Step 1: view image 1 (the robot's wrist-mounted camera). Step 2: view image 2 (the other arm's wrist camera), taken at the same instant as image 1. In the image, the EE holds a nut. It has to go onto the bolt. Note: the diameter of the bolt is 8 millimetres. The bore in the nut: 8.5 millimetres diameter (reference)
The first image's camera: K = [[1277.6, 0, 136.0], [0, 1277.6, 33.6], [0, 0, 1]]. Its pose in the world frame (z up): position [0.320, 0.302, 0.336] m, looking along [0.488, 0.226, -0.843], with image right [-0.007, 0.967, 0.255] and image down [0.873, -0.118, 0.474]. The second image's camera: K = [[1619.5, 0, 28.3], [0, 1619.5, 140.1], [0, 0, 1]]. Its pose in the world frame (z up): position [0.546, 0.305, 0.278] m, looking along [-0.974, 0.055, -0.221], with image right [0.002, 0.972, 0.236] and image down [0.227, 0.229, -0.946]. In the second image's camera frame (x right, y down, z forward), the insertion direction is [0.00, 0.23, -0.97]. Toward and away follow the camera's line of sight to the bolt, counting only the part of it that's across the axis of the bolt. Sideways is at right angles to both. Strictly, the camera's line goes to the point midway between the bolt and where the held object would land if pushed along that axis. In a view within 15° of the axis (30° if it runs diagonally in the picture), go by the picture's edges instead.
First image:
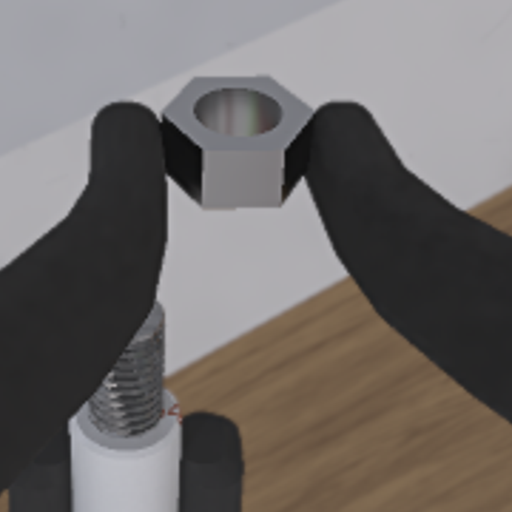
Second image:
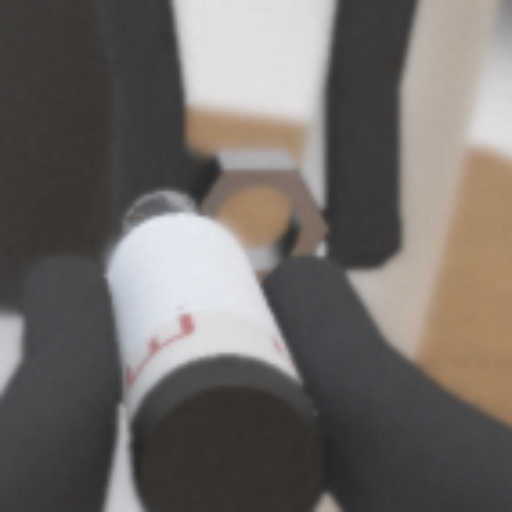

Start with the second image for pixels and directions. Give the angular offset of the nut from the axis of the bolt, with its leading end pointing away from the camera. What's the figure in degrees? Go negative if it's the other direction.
0
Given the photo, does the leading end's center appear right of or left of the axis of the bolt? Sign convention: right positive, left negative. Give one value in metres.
0.0083
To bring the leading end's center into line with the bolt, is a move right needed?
no
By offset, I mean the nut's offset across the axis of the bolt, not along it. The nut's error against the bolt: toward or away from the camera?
Away
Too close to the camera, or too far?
Too far.
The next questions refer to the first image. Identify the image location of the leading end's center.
(234, 169)
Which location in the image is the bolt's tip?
(126, 312)
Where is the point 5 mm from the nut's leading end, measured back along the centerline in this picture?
(237, 127)
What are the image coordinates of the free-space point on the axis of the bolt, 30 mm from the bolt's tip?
(128, 55)
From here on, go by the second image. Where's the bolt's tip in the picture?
(164, 232)
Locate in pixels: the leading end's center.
(257, 229)
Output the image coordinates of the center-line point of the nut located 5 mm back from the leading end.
(251, 215)
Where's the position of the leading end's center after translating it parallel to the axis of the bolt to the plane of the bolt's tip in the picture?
(280, 275)
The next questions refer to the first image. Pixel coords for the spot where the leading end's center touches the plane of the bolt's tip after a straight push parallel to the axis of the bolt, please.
(228, 285)
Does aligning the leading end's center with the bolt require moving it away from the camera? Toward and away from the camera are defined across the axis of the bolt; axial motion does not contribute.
no
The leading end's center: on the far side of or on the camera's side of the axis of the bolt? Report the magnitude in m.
0.0048 m to the far side
